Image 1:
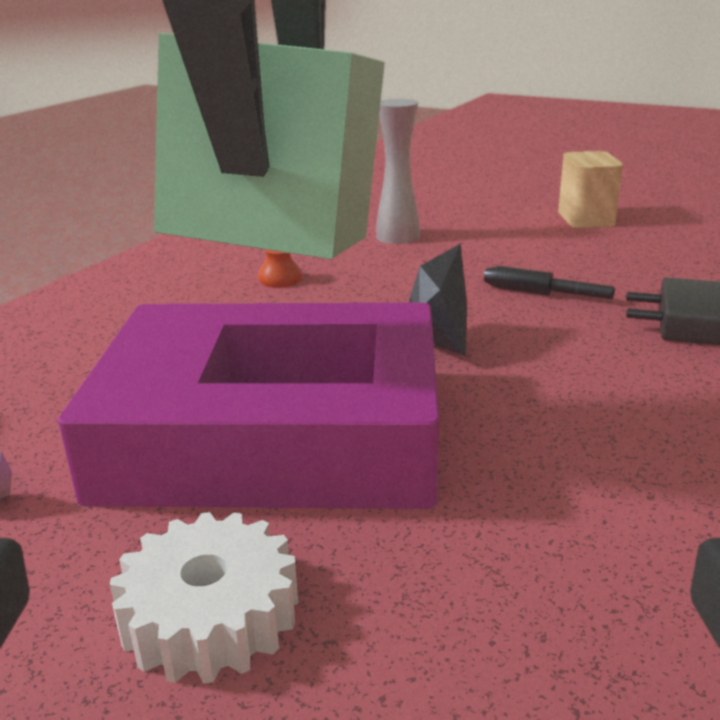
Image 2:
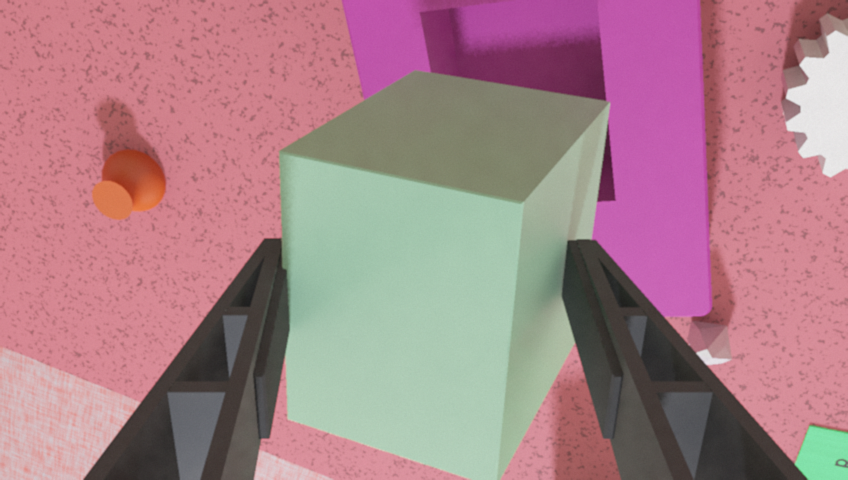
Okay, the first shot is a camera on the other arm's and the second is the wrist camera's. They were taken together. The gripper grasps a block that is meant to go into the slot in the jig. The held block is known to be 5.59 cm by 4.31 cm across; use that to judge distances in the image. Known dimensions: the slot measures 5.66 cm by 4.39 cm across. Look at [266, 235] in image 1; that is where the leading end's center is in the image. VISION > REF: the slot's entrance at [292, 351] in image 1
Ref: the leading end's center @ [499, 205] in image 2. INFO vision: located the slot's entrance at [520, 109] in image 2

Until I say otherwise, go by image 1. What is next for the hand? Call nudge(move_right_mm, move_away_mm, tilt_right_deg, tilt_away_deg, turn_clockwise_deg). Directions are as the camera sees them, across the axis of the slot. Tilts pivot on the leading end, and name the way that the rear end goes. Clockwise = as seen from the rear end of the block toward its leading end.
nudge(5.8, -0.8, -8, -8, -11)
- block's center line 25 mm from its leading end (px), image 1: [271, 155]
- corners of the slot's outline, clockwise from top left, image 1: [223, 324], [376, 324], [373, 383], [197, 383]
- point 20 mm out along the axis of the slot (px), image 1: [289, 298]
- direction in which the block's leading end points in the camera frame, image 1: [-0.10, 0.94, 0.32]
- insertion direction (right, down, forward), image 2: [0.23, -0.50, 0.83]
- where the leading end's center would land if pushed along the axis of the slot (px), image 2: [524, 129]
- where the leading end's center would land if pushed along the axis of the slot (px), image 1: [275, 352]
